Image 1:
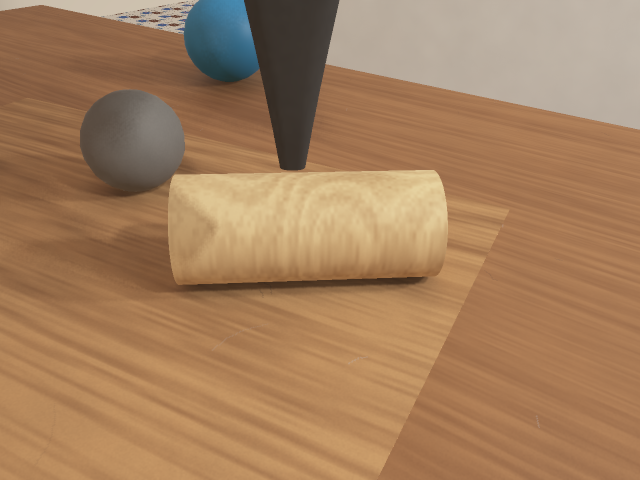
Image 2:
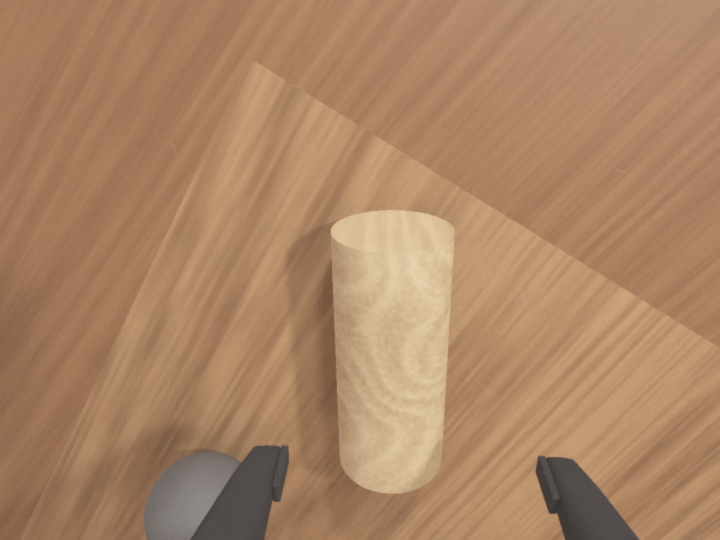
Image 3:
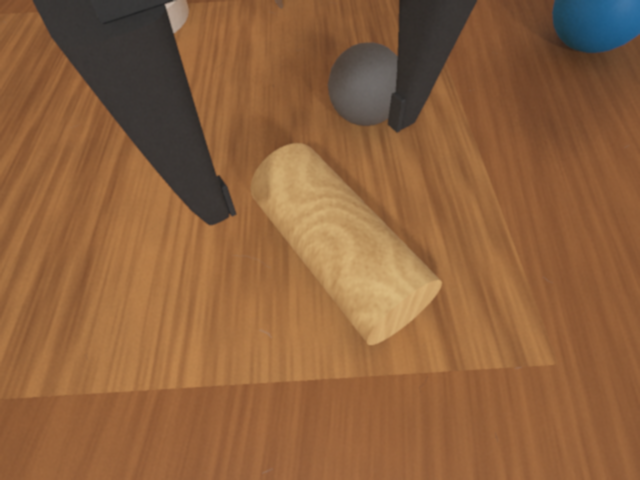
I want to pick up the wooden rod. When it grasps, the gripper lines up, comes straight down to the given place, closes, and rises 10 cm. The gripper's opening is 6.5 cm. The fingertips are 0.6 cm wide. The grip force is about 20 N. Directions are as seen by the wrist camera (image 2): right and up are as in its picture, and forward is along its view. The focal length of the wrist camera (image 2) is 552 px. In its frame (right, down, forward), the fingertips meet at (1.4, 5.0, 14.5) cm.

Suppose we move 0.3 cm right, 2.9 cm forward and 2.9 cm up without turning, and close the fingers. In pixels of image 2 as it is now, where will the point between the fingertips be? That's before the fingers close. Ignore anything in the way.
(412, 335)

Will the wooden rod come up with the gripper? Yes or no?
Yes
